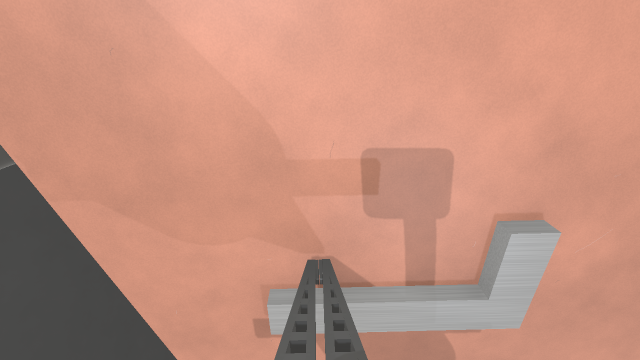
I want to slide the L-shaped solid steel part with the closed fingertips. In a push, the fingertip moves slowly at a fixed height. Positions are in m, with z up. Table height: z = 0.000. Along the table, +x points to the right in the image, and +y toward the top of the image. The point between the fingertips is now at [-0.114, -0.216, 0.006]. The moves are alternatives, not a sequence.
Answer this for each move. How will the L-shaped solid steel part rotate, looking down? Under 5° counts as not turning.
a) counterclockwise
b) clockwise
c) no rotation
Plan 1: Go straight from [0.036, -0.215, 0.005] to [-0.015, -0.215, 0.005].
a
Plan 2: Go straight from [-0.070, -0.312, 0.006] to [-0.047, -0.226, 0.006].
c
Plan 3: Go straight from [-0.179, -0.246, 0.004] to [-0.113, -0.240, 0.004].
c
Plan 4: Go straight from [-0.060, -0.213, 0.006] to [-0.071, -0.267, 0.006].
a
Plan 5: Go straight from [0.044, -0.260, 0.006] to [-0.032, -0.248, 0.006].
c
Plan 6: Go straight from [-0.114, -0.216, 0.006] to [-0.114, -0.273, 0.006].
a
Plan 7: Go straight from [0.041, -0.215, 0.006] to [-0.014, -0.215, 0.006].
a
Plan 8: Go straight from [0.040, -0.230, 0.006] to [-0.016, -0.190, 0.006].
a
